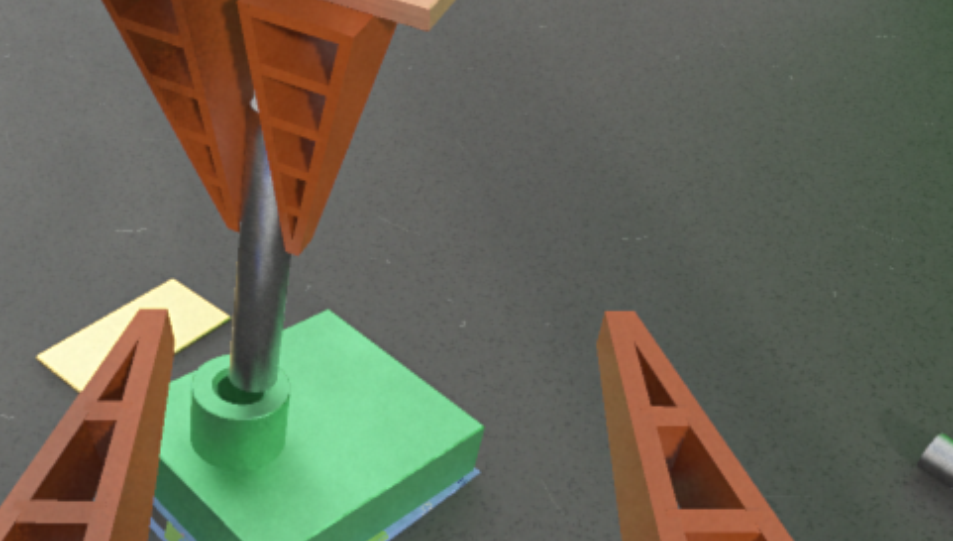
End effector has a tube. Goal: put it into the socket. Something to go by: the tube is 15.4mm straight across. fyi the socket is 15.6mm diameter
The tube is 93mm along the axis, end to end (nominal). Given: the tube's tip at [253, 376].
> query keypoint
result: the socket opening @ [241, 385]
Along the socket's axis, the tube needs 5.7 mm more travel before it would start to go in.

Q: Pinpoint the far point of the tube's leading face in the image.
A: [254, 360]
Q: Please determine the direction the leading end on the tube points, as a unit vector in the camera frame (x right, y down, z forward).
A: [-0.13, 0.80, 0.58]
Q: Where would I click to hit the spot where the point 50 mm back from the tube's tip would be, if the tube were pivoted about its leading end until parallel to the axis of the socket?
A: [262, 244]
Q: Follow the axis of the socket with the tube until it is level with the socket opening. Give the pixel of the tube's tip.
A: [252, 389]
